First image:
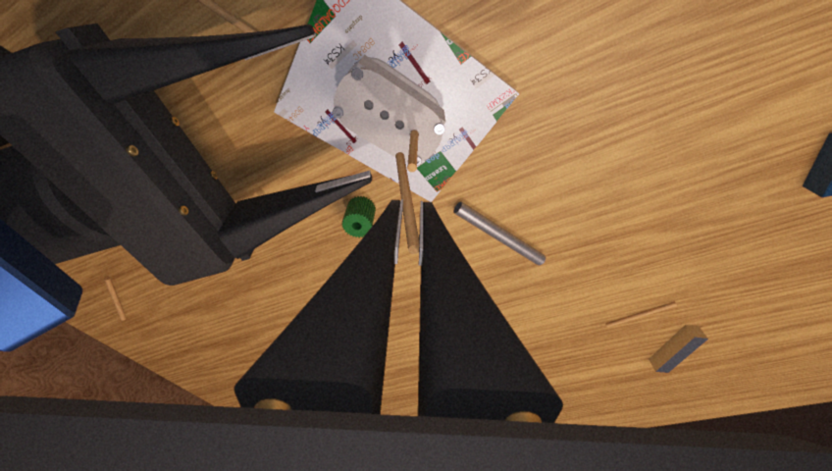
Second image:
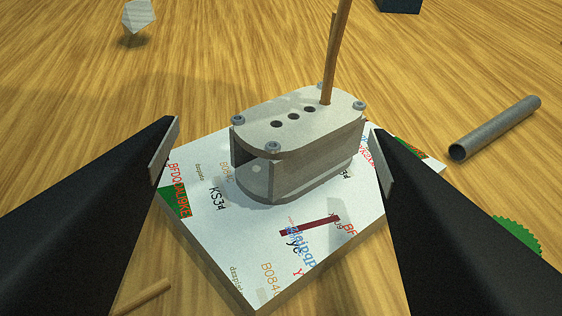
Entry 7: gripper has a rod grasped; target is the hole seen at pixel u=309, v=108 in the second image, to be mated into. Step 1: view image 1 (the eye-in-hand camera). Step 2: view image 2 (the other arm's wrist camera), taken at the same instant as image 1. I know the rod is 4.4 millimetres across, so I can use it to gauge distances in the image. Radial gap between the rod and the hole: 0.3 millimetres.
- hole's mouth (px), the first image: (399, 125)
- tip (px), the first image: (399, 156)
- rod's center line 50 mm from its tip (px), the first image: (410, 225)
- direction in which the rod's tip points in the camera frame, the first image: [-0.12, -0.69, 0.72]
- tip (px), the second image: (332, 54)
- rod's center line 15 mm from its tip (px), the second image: (342, 13)
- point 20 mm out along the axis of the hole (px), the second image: (315, 65)
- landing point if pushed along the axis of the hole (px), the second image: (323, 109)
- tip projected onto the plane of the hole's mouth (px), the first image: (402, 135)
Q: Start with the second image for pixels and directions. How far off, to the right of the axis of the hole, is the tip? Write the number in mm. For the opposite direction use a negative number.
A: 6.0
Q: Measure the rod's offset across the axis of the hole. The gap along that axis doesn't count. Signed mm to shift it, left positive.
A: 6.0 mm
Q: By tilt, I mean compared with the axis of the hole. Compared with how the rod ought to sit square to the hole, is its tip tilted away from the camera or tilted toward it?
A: Toward it
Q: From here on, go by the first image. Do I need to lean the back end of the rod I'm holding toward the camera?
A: Yes.
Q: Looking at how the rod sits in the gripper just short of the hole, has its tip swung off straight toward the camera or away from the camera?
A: Its tip has swung 3.7° toward the camera.
